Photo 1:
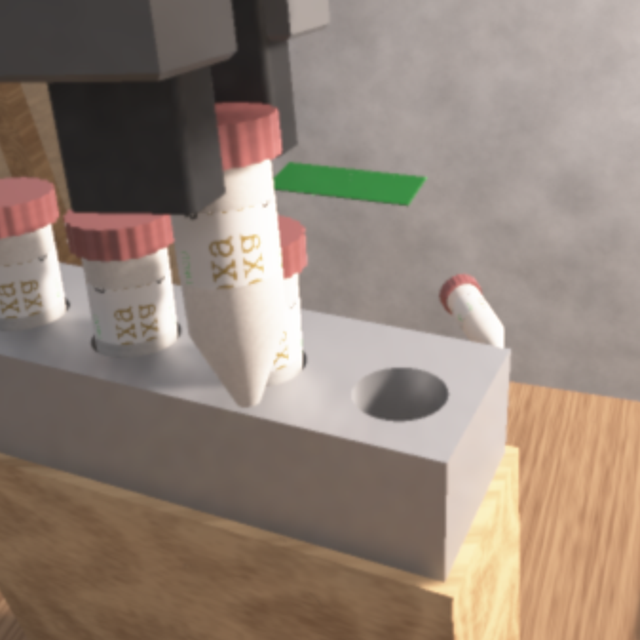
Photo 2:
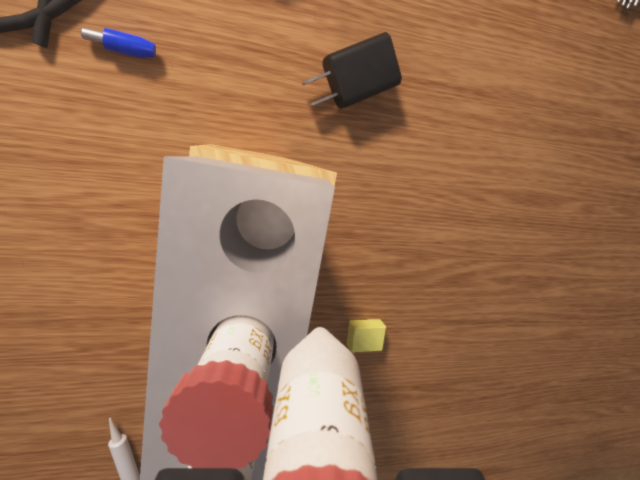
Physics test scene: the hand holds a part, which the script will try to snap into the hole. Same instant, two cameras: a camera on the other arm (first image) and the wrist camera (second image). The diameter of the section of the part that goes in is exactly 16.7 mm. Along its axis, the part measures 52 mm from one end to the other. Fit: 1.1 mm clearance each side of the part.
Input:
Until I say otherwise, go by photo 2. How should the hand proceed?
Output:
Swing the part's tail end 2.2 deg to the right and 3.7 deg toward the viewer, pivoting on its tip. Move the part 18.5 mm to the left and 22.4 mm toward the viewer. Then guide it straight in.
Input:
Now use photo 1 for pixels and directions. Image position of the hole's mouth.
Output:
(400, 393)
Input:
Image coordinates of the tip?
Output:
(248, 401)
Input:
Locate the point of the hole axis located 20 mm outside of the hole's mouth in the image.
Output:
(399, 300)
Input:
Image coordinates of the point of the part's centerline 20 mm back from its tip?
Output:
(234, 298)
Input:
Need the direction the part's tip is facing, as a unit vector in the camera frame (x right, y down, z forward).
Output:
[0.04, 0.94, 0.33]
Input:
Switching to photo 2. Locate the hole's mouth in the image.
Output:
(257, 237)
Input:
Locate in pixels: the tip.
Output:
(320, 334)
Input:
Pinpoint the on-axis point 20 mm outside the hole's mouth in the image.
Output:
(244, 260)
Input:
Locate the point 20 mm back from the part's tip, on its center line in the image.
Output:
(320, 390)
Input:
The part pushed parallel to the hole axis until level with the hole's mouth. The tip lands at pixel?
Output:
(319, 324)
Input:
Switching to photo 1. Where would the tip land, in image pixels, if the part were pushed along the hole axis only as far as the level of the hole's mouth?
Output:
(250, 425)
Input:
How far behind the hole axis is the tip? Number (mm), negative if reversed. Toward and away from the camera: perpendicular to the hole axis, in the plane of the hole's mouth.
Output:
-7.0
